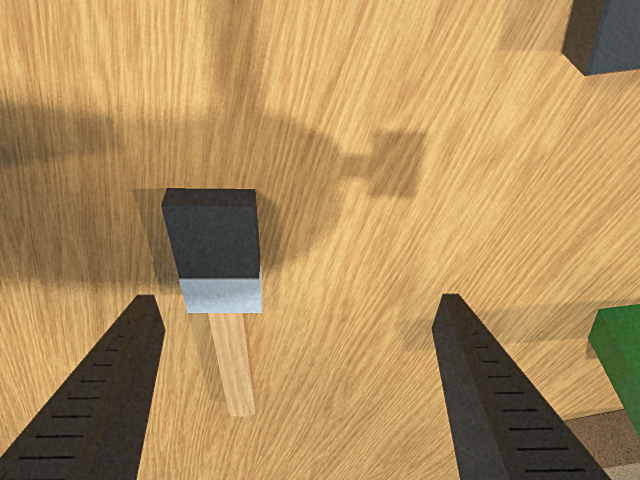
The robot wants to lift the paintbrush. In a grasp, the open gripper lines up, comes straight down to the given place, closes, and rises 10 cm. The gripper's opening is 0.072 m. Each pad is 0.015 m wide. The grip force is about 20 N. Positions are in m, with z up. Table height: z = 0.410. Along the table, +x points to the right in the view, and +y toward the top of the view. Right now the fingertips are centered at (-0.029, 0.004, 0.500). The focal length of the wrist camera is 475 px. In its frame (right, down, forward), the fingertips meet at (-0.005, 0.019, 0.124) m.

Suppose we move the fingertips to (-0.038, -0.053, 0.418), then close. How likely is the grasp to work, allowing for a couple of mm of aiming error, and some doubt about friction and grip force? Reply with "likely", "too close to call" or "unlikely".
unlikely

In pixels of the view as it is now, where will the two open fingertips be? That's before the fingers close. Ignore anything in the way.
(206, 246) and (360, 246)

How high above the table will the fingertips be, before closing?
0.008 m
